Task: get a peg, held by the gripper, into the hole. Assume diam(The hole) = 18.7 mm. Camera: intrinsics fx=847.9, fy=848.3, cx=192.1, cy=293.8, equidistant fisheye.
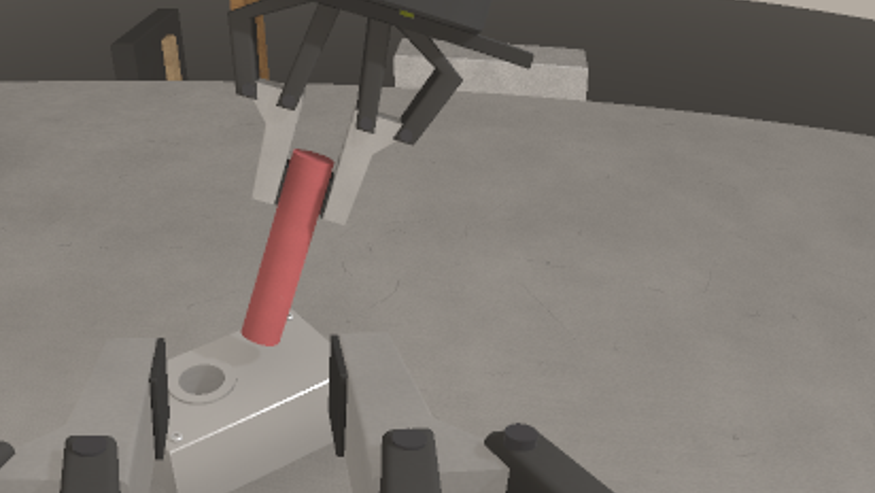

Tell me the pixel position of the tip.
(260, 336)
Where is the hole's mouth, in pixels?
(201, 379)
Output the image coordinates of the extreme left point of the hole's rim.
(178, 382)
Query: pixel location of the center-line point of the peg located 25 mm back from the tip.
(277, 280)
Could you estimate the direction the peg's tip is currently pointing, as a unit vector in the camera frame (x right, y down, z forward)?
[-0.23, 0.89, 0.38]
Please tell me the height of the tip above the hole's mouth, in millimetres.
10
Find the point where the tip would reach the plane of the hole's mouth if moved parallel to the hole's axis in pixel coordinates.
(262, 355)
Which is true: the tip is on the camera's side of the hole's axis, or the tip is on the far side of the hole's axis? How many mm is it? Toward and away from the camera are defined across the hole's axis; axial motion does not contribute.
10 mm to the far side
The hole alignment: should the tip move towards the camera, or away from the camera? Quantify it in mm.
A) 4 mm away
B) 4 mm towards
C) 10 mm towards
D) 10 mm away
C
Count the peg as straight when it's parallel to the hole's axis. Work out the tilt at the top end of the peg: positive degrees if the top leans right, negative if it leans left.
+20.8°
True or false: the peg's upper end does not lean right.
false
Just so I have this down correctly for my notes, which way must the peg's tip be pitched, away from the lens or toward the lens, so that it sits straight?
Away
